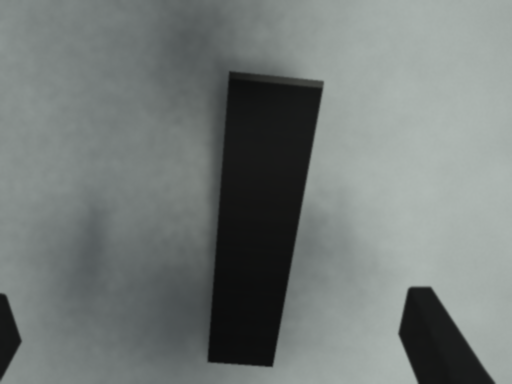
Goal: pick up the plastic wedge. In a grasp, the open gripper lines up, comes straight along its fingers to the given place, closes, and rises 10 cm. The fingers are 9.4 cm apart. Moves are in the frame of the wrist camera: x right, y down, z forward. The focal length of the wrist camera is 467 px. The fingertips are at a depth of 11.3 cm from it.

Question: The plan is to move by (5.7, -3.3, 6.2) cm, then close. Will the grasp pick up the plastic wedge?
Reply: No.

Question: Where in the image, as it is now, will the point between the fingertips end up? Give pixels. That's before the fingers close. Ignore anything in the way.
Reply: (379, 183)
